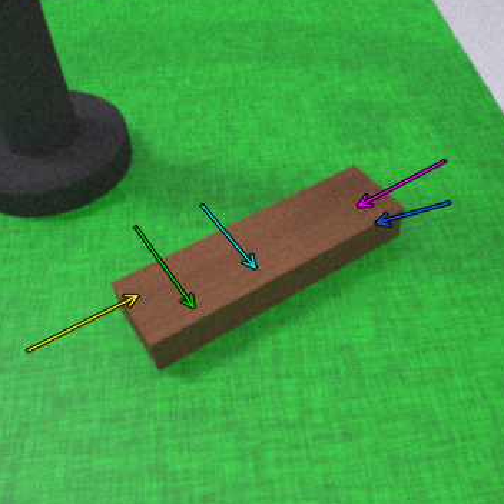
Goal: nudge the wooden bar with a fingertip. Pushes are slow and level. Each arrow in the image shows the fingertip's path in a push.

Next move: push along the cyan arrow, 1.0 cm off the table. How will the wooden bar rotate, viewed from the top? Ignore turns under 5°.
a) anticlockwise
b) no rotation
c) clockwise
a
